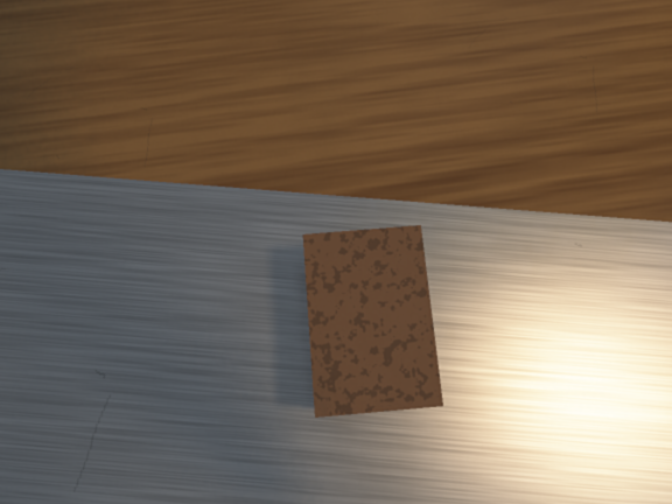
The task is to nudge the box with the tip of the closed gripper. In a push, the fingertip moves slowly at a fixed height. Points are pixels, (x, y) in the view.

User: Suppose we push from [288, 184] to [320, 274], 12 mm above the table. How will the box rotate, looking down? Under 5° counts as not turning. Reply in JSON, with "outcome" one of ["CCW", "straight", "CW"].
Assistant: {"outcome": "CCW"}
